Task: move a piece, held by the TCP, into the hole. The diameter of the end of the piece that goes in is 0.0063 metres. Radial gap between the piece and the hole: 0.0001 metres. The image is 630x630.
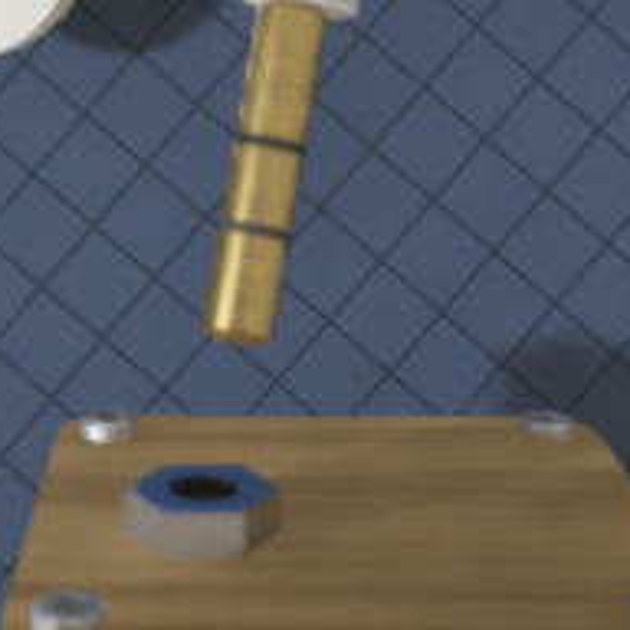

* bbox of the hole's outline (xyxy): [167, 474, 240, 501]
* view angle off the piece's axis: 89°
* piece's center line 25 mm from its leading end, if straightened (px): (235, 50)
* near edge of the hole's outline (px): (203, 501)
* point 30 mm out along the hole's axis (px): (203, 152)
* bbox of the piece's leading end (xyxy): [210, 337, 260, 347]
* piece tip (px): (235, 342)
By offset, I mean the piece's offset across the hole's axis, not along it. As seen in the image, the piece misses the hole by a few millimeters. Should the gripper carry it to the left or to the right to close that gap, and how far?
To the left, 3 mm
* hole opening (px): (203, 487)
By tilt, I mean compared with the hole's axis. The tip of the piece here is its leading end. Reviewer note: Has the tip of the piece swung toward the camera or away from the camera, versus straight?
The tip has swung 14° toward the camera.
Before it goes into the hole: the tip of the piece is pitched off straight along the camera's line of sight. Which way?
Toward the lens
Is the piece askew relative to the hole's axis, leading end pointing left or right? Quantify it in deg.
left, 10°
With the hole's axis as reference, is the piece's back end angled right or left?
right
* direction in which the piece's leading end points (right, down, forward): [-0.19, 0.96, -0.22]
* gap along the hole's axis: 15 mm
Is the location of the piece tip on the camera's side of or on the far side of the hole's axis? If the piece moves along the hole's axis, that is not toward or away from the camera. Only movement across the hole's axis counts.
camera's side
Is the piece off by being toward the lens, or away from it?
Toward the lens, 5 mm.
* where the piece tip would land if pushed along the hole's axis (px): (235, 510)
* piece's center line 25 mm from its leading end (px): (285, 57)
